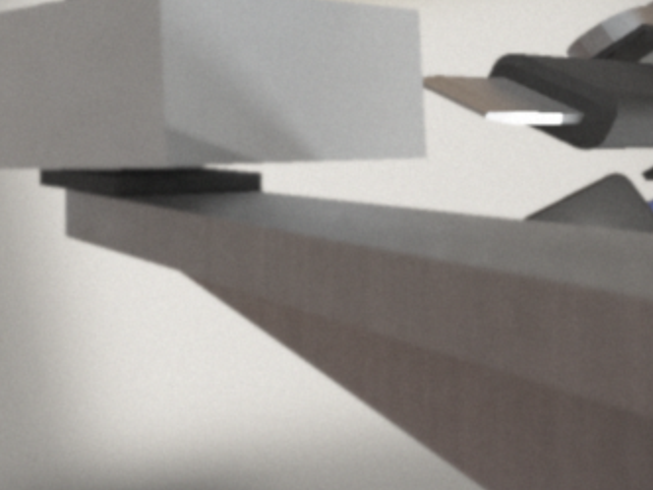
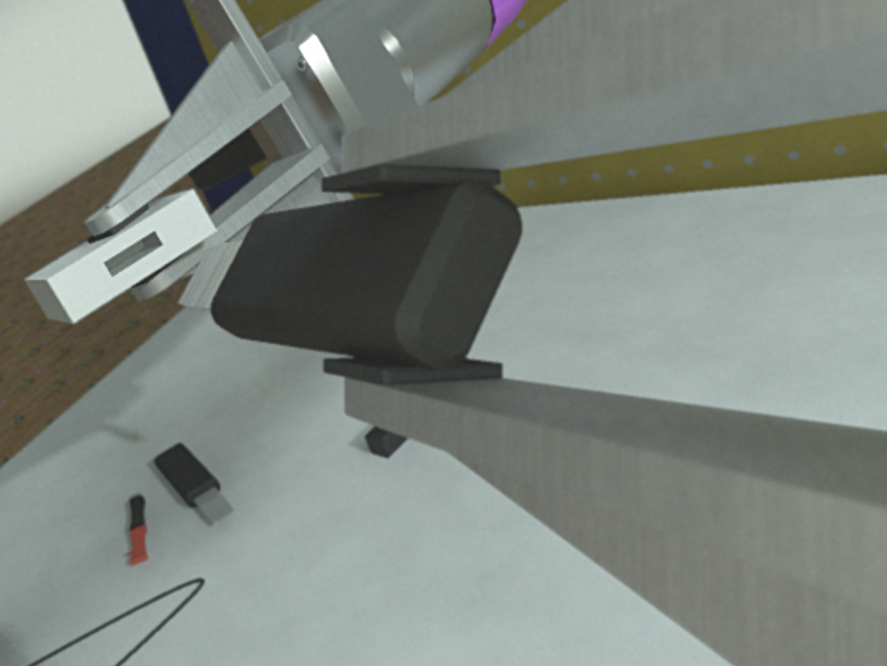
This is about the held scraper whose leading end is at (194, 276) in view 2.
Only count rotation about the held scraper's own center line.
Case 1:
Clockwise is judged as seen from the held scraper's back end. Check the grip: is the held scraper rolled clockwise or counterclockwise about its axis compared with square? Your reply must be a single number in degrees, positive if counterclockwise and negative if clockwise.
-30.0
